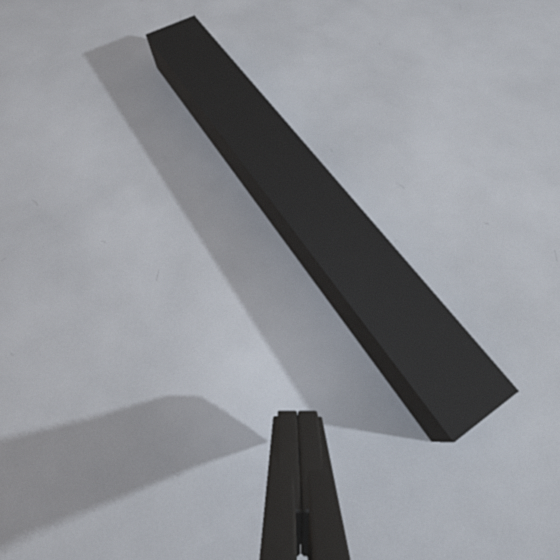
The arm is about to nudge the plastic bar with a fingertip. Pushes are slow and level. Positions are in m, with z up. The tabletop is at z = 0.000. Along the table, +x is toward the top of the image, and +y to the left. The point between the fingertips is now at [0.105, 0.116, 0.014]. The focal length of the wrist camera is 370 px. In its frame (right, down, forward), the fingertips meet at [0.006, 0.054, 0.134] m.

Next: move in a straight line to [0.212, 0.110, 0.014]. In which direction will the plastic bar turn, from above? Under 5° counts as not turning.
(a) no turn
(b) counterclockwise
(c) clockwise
b

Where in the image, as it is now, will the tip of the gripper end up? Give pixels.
[306, 187]
